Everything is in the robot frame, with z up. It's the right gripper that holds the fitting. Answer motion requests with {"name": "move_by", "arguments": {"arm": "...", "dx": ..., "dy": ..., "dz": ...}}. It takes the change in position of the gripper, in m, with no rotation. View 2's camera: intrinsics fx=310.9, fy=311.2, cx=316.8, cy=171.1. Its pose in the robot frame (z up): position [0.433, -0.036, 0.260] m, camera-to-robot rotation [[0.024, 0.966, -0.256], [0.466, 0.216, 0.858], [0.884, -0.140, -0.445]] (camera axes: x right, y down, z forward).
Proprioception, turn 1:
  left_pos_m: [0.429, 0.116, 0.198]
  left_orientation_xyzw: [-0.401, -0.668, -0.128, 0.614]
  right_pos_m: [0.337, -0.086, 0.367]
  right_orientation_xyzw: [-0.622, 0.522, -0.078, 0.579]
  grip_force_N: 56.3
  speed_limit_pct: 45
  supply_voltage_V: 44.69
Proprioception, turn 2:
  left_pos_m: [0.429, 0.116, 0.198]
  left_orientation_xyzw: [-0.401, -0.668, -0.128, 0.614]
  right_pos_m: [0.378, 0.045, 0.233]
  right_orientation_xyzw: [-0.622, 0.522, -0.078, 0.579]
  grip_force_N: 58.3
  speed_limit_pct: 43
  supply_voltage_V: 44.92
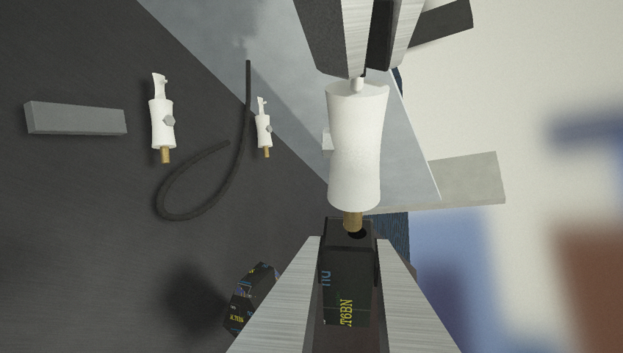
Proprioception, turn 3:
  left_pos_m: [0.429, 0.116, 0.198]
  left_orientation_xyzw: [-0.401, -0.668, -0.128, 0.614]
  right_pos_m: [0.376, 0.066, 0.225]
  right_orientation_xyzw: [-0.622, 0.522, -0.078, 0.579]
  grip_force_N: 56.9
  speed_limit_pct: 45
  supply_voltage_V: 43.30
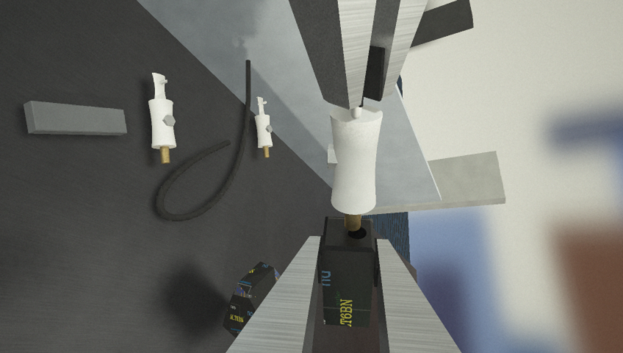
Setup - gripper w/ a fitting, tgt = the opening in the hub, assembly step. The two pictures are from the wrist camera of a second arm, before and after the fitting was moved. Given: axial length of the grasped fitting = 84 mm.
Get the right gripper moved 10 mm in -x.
{"name": "move_by", "arguments": {"arm": "right", "dx": -0.010, "dy": 0.000, "dz": 0.000}}
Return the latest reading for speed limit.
45%
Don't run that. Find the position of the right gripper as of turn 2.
[0.378, 0.045, 0.233]
